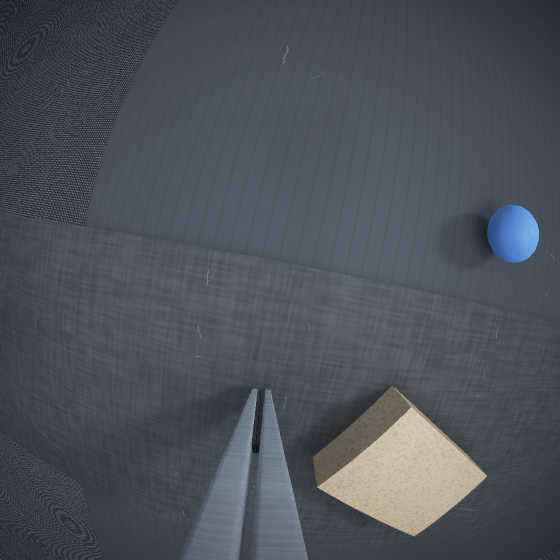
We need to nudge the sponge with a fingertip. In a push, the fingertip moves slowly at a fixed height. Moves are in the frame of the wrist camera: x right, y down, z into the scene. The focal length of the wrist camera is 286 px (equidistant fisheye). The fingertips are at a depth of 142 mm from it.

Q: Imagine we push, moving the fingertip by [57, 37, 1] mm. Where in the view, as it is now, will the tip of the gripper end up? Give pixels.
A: [360, 445]

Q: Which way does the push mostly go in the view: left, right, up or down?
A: right

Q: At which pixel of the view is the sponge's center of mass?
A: [407, 472]

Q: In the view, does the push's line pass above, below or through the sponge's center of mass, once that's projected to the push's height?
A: Through it

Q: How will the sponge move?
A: It slides along with almost no turn.

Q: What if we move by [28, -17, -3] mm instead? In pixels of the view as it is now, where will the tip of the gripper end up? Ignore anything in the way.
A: [315, 364]

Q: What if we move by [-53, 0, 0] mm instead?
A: [165, 387]

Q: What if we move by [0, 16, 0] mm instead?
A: [262, 419]

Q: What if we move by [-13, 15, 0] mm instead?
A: [237, 416]

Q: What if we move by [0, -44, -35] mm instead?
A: [254, 321]

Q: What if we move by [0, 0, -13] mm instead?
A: [259, 403]
